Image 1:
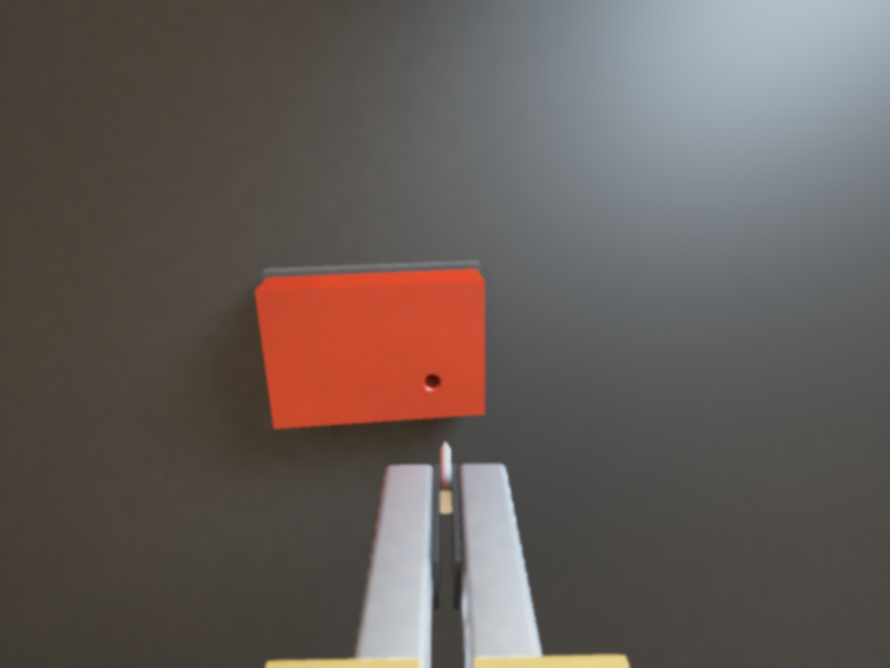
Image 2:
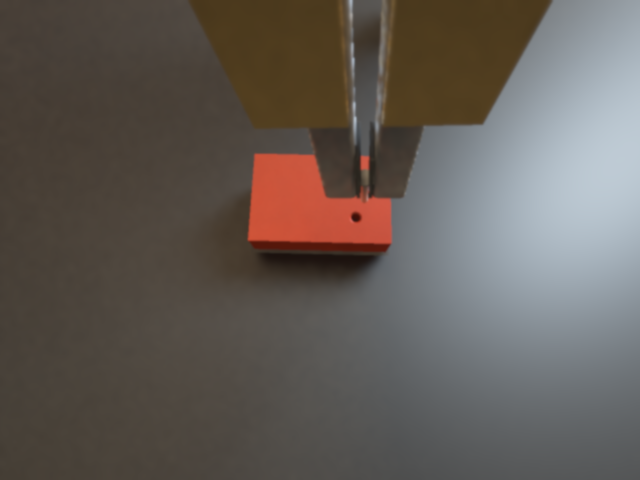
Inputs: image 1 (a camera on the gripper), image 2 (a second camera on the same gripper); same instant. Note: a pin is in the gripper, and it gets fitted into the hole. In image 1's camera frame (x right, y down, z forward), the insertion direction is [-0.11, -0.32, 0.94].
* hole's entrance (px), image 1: x=432, y=382
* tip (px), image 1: x=445, y=442
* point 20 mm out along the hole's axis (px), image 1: x=437, y=408
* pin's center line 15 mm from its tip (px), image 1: x=445, y=472
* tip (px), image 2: x=364, y=203
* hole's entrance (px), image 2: x=355, y=217
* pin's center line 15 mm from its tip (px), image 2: x=364, y=189
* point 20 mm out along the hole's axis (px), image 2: x=359, y=203
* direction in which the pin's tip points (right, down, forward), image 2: [0.09, 0.24, 0.97]
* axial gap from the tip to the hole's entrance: 3.25 cm
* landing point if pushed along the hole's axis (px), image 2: x=357, y=225
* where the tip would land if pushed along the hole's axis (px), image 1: x=435, y=394
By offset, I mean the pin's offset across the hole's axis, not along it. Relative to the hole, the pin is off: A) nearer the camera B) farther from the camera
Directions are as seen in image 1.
B
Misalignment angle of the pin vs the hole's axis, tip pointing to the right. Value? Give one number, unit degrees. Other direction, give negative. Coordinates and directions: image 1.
6
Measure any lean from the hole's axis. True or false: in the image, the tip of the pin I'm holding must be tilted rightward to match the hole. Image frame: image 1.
False
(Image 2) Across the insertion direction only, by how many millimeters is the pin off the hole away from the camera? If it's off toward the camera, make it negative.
-4.0 mm
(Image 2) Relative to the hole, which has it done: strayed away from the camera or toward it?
toward
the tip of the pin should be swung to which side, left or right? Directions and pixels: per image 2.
left
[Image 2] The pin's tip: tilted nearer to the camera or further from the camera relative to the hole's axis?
further
